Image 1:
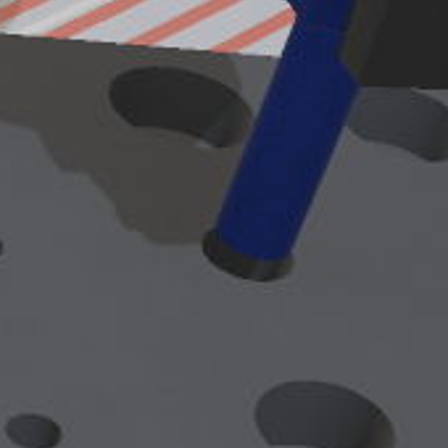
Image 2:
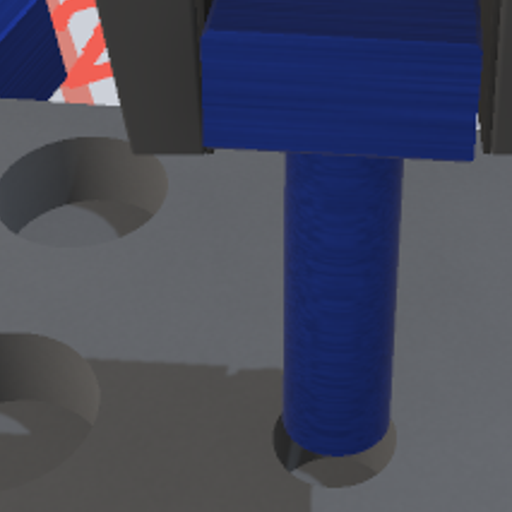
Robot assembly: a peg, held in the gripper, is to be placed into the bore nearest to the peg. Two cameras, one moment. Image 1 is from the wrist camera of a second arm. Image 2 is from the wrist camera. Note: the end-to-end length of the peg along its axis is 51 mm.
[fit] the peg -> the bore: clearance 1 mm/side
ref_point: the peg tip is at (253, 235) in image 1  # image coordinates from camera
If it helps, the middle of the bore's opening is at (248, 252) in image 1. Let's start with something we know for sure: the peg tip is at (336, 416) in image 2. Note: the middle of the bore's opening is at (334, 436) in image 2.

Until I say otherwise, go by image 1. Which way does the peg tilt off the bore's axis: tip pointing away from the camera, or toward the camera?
toward
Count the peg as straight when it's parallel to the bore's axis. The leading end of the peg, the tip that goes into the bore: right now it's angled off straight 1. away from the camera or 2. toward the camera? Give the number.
2
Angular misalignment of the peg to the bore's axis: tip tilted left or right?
left
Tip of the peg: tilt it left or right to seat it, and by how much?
Right by 5°
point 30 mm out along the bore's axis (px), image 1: (299, 71)
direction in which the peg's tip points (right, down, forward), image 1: [-0.42, 0.77, 0.49]
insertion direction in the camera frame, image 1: [-0.33, 0.77, 0.54]
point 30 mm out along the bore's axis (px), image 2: (337, 221)
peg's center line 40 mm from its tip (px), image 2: (346, 85)
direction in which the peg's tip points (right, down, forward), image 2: [-0.03, 0.89, 0.46]
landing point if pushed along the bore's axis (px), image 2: (336, 436)
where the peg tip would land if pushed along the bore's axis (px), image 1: (248, 253)
